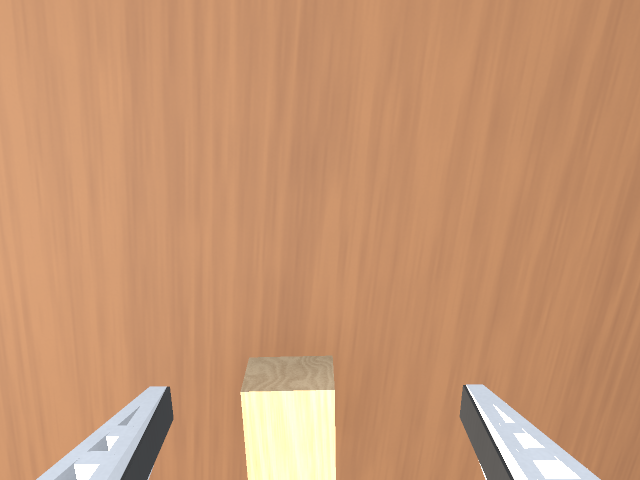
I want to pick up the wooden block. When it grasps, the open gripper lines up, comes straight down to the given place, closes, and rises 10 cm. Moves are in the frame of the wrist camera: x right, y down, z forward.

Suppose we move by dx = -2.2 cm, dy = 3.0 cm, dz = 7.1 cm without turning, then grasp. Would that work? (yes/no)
yes

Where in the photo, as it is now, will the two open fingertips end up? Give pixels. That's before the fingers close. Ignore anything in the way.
(174, 415) and (352, 414)

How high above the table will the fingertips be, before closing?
0.6 cm

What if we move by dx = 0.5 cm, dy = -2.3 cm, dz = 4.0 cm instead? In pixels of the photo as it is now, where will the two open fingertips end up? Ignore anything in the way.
(225, 289) and (438, 289)

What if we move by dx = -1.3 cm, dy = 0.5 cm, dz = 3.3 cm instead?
(163, 382) and (387, 381)
